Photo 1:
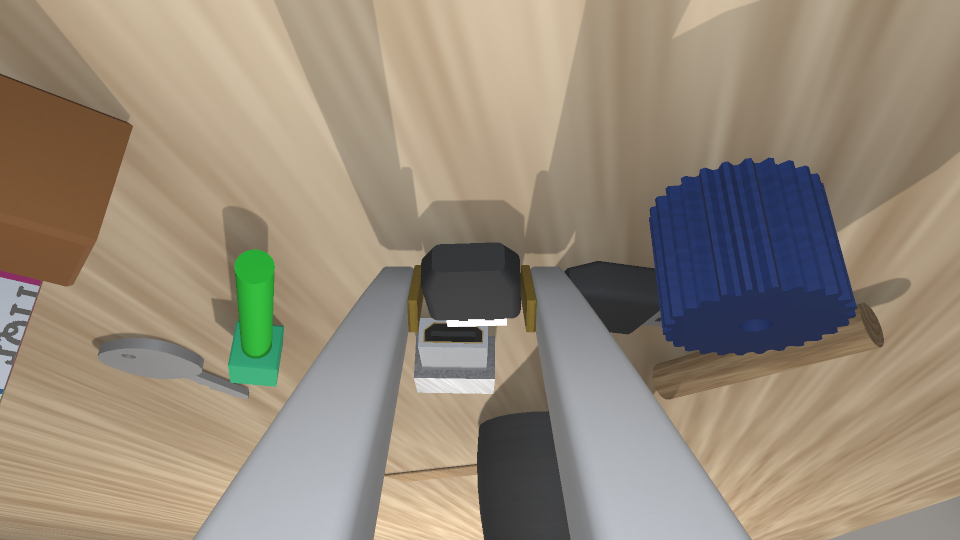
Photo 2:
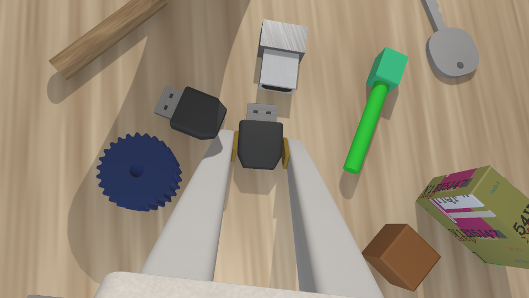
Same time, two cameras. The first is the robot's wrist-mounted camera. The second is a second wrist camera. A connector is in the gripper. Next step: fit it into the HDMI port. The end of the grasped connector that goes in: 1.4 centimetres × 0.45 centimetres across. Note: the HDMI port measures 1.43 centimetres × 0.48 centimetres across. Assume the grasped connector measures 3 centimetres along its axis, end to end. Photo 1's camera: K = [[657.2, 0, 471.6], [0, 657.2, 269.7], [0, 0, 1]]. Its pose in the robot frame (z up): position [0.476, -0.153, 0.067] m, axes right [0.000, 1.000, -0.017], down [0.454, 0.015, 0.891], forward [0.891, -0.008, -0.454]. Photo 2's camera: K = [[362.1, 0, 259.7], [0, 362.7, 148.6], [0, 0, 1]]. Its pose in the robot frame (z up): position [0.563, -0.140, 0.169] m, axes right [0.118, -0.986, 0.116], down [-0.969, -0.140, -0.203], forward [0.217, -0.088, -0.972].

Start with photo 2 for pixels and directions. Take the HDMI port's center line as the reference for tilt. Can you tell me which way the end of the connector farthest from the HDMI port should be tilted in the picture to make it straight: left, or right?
Left

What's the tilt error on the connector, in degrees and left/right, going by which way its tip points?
3.9° left

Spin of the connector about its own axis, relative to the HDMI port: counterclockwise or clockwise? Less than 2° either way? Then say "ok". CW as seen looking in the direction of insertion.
ok

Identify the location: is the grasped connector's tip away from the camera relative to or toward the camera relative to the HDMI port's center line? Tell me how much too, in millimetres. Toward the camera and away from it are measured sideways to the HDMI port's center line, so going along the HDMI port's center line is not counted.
toward, 0.4 mm
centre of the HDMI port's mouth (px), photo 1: (453, 332)
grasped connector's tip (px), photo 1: (477, 317)
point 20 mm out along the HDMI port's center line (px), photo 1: (451, 299)
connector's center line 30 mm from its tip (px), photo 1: (468, 257)
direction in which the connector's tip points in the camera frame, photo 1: [0.07, 0.46, 0.89]
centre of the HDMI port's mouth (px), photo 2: (276, 88)
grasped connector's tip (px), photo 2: (262, 105)
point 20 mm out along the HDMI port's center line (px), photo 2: (271, 128)
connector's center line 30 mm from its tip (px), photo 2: (258, 167)
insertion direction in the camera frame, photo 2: [0.12, -0.97, 0.22]
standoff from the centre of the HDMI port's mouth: 9.3 mm
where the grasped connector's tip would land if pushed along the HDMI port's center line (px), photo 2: (264, 86)
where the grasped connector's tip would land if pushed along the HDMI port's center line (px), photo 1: (477, 332)

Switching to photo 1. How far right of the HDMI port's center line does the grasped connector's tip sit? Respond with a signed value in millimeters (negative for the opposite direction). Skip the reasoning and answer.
6.0

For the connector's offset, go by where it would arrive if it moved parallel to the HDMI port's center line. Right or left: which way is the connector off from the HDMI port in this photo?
It's off to the right.
